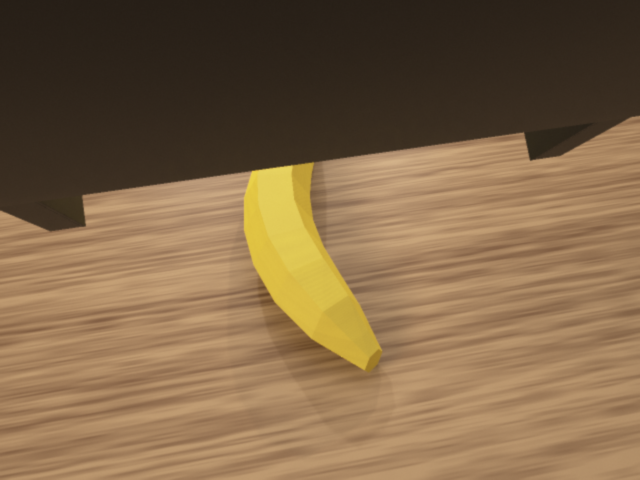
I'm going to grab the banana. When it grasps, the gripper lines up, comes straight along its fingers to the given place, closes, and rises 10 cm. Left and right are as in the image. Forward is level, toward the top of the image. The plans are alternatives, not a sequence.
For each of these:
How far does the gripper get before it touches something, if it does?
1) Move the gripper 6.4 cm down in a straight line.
All the way
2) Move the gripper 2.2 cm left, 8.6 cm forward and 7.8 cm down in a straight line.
All the way
